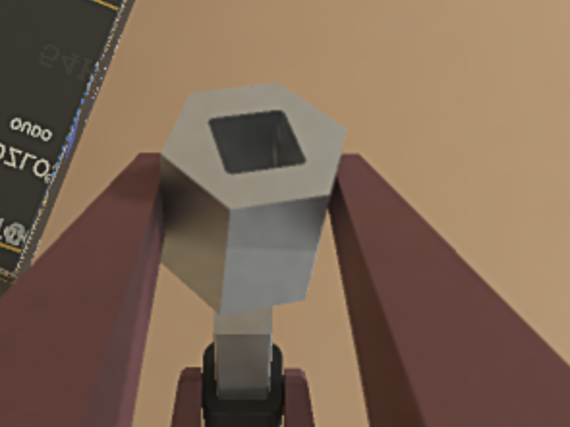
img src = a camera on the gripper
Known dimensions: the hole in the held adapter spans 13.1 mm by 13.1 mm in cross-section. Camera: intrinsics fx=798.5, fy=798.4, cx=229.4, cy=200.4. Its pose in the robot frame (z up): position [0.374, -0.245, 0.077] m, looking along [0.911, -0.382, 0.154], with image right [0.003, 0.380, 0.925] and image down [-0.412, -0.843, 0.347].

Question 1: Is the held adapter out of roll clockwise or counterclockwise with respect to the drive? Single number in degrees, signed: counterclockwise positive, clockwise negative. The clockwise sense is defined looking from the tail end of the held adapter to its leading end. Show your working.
Across its leading end, its midline runs from [165, 262] to [316, 238]
Matched to the drive, that would run from [164, 246] to [320, 253]
So it's rolled about 15° counterclockwise
Final answer: 15

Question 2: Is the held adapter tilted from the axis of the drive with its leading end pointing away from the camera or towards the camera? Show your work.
Leading end at [242, 250]
20 mm back along its center line: [252, 174]
If it were straight, that would be at [242, 181]
The difference has a component of 7.1 px away from the camera
At about 4.65 px/mm, that's 7.1 / 4.65 = 1.5 mm
Its tail end leans asin(1.5 / 20) = 4° that way, so its leading end points towards the camera
Final answer: towards

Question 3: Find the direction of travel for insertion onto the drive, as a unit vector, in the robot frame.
[0.46, -0.82, 0.35]

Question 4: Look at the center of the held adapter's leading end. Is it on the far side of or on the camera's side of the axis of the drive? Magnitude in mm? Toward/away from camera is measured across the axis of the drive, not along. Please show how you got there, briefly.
Leading end at [242, 250], drive at [243, 308]
Gap along the axis ≈ 29.0 mm
Pushed straight on, it lands at [242, 327]
Its miss has a component of 18.9 px towards the camera
Scale that way ≈ 4.08 px/mm
Offset = 18.9 / 4.08 = 4.6 mm
Final answer: camera's side, 4.6 mm

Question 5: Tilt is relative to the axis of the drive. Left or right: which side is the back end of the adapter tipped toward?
Right

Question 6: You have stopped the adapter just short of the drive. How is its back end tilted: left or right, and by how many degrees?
Right, 4°

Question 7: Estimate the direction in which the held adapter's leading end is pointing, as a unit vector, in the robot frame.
[0.39, -0.87, 0.29]

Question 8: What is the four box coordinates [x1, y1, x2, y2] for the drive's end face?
[213, 283, 273, 334]

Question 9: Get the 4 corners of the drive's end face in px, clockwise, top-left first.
[214, 283], [271, 283], [273, 334], [213, 334]

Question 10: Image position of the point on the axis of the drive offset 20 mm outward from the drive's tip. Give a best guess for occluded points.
[243, 256]

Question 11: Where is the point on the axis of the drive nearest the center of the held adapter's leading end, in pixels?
[243, 229]

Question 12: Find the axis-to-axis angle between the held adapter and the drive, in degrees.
6°
